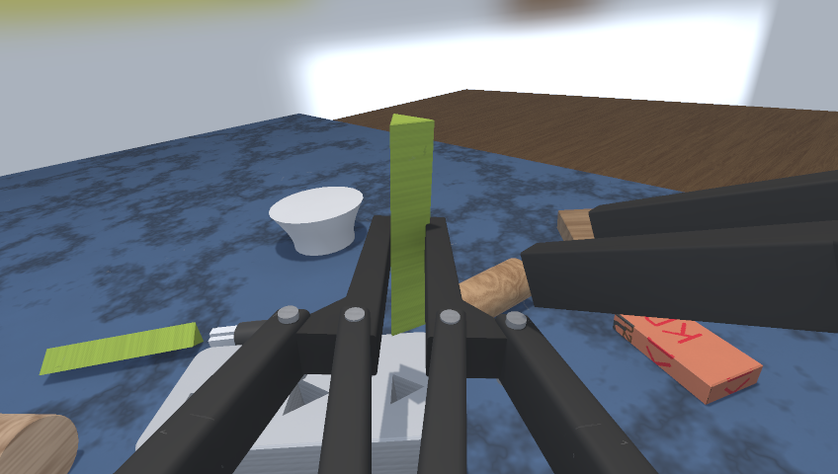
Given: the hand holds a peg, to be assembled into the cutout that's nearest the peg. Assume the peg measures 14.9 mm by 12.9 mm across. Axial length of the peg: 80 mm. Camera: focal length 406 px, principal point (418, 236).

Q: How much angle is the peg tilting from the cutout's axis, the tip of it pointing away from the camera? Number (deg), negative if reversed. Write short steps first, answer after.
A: Tip at (403, 324)
50 mm back along its center line: (404, 210)
If it were straight, that would be at (387, 209)
The difference has a component of 2.4 px closer to the camera
At about 1.16 px/mm, that's 2.4 / 1.16 = 2.1 mm
Its tail end leans asin(2.1 / 50) = 2° that way, so its tip points farther from the camera
Final answer: +2
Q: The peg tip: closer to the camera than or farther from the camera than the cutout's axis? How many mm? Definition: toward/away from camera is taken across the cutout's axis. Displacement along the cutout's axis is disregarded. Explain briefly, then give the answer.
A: Tip at (403, 324), cutout at (402, 387)
Gap along the axis ≈ 27.0 mm
Pushed straight in, it lands at (410, 373)
Its miss has a component of 12.4 px farther from the camera
Scale that way ≈ 1.82 px/mm
Offset = 12.4 / 1.82 = 6.8 mm
Final answer: Farther, 6.8 mm
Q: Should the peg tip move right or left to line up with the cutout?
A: Left
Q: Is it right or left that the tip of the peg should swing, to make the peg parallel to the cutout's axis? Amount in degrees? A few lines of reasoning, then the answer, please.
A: Tip at (403, 324)
50 mm back along its center line: (404, 210)
If it were straight, that would be at (387, 209)
The difference has a component of 17.2 px right
At about 2.95 px/mm, that's 17.2 / 2.95 = 5.8 mm
Its tail end leans asin(5.8 / 50) = 7° that way, so its tip points left
Final answer: Right, 7 degrees
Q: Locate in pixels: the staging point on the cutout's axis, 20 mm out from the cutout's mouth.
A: (396, 351)
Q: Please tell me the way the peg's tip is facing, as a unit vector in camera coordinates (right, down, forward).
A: [-0.03, 0.88, 0.48]
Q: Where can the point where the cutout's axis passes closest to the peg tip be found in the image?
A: (394, 337)
